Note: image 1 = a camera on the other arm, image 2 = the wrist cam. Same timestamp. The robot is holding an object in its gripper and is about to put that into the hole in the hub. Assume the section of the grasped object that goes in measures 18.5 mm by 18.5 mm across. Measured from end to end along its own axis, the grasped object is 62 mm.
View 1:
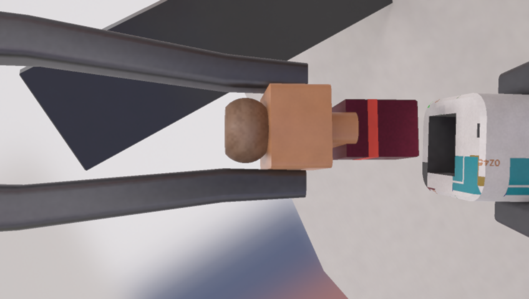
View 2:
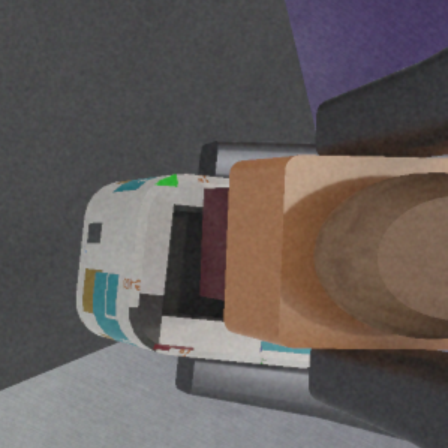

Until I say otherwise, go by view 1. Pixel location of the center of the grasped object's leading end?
(407, 131)

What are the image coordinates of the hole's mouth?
(441, 144)

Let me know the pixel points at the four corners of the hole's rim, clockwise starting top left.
(428, 116), (456, 112), (454, 176), (427, 172)

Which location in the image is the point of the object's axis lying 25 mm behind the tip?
(335, 131)

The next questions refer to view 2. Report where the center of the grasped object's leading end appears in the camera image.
(252, 242)

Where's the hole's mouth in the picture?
(222, 265)

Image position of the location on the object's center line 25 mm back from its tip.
(320, 247)

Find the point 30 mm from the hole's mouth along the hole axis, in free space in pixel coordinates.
(296, 270)

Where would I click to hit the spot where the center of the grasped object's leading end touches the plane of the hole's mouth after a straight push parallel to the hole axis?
(224, 242)

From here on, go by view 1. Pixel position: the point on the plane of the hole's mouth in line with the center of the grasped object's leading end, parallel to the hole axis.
(441, 132)

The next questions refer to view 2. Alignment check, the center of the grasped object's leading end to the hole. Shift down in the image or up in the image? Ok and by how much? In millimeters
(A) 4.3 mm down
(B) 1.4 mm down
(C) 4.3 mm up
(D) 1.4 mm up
A

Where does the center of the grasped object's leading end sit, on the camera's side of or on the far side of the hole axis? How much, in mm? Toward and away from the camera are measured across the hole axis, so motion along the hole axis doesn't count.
far side, 0.2 mm

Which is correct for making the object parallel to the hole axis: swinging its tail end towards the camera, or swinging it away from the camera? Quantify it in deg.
0°

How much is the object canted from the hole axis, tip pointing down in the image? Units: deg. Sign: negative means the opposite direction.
-1

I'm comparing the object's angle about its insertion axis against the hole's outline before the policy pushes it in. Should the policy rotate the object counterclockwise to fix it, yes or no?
No.

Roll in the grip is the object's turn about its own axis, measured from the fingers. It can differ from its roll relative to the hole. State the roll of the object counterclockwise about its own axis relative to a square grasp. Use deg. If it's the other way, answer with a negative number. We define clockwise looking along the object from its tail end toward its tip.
0
